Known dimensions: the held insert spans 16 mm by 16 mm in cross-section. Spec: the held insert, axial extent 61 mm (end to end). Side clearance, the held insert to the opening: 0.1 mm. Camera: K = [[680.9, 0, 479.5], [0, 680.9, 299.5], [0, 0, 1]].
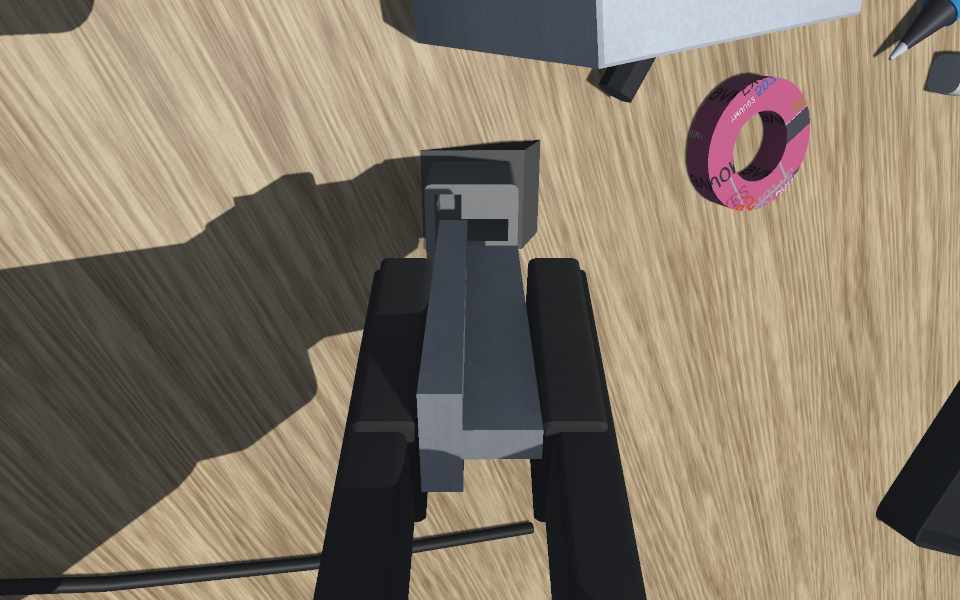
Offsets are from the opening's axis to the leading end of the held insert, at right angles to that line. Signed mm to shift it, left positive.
1.7 mm
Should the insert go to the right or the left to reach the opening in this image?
The left
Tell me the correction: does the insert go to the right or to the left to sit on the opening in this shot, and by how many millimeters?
To the left, 1.7 millimeters
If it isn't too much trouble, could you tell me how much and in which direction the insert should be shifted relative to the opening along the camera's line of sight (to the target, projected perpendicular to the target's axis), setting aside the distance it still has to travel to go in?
2.0 mm toward the camera
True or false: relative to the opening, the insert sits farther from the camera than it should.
True
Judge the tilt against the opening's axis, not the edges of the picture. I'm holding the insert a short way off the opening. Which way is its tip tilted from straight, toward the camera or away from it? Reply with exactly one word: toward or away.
toward
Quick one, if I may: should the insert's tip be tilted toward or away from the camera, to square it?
Away
